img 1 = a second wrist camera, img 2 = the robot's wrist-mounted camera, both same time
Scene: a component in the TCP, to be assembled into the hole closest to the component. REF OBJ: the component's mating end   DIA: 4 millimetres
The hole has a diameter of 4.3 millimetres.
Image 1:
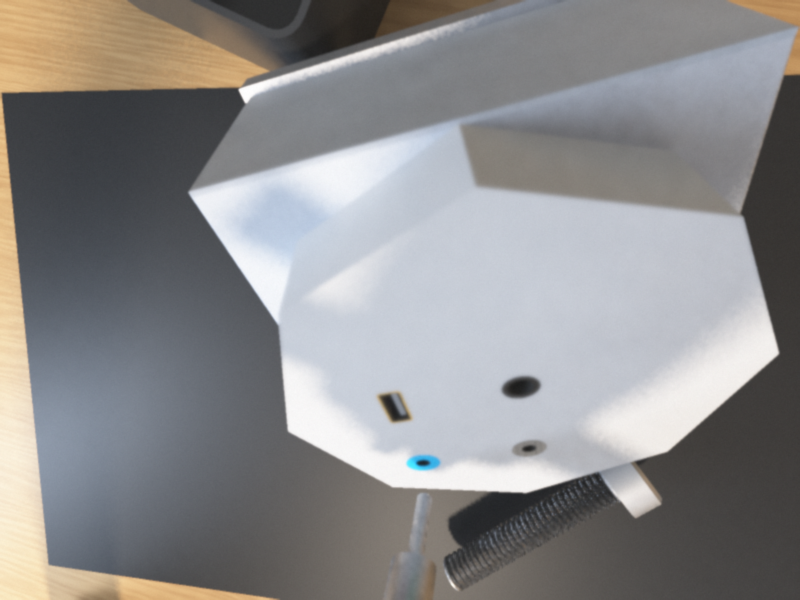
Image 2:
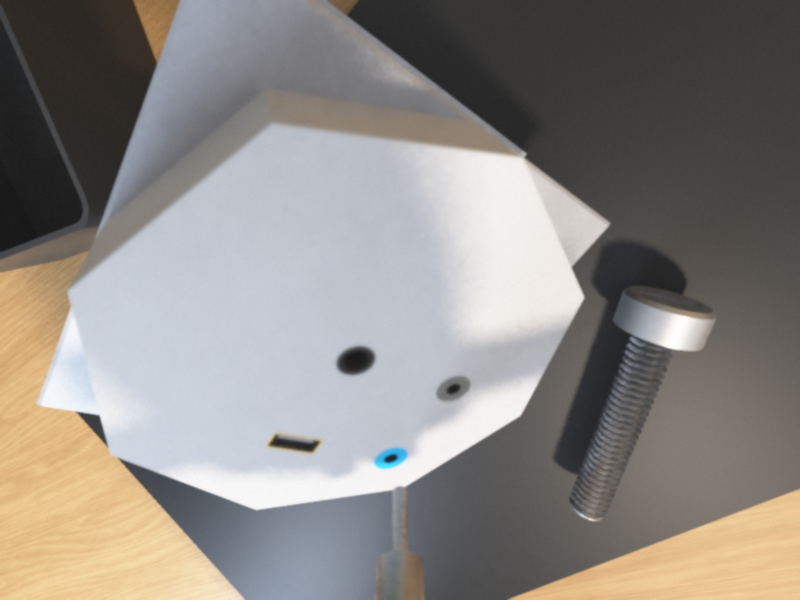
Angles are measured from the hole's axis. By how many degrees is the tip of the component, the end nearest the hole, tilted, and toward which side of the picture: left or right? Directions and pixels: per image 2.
15.4° to the right
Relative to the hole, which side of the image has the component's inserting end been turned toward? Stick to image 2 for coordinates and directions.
Right
